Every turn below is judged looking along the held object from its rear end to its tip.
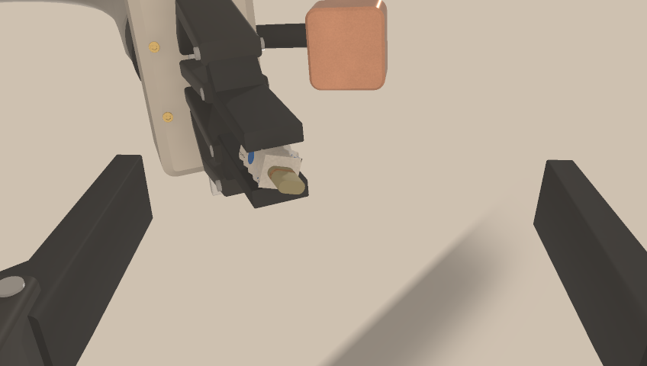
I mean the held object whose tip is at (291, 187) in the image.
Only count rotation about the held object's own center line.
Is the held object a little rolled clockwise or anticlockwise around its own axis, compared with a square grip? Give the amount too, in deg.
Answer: Anticlockwise, 18.8°
